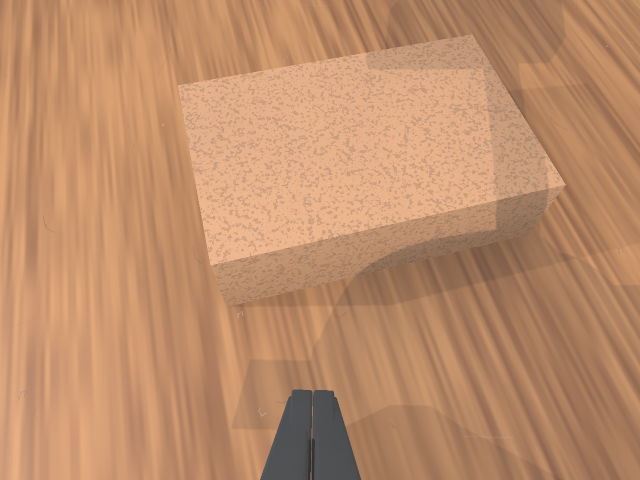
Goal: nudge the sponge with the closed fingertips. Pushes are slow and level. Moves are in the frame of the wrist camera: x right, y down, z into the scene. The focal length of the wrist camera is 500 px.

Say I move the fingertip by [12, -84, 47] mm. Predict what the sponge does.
It slides, and turns clockwise by about 20° (seen from above).
